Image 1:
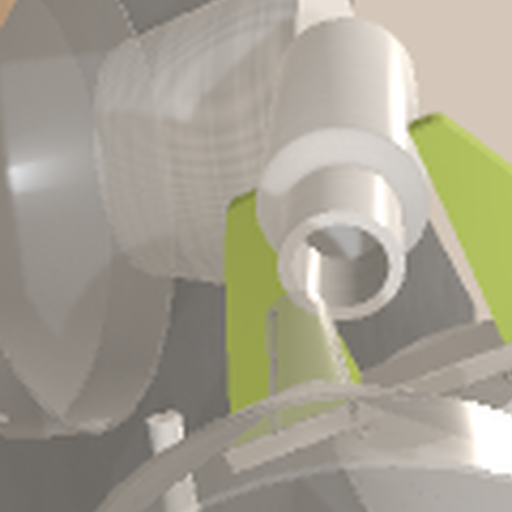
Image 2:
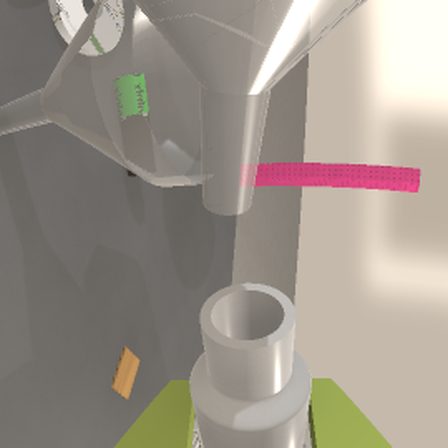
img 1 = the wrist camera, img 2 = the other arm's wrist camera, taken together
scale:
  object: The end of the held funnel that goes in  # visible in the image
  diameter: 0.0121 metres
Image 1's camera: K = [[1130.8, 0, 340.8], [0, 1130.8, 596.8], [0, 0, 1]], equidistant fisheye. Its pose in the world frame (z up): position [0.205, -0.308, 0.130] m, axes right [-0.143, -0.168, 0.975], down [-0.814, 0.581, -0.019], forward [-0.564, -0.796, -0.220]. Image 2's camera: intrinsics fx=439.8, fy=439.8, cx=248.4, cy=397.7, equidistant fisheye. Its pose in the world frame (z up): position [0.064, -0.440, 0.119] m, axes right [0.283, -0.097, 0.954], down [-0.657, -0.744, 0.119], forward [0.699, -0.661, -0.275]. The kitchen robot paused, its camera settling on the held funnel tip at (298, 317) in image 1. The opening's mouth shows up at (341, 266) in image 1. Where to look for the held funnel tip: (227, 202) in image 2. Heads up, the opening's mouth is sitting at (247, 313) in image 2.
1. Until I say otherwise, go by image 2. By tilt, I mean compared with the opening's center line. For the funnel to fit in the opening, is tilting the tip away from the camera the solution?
No
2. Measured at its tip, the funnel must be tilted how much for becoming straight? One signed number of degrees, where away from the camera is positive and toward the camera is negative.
-3°
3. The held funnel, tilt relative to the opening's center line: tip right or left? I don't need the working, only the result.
left
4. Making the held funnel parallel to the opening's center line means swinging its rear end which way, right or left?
left
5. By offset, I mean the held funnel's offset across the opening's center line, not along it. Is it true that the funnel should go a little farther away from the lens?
No
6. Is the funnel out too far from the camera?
Yes
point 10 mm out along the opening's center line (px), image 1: (340, 296)
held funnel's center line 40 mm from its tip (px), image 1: (325, 487)
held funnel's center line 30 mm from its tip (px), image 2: (237, 59)
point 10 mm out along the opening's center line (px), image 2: (246, 279)
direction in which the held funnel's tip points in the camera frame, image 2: [-0.08, 0.53, 0.84]
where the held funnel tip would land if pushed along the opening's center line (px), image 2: (233, 293)
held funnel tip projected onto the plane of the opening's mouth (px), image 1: (304, 240)
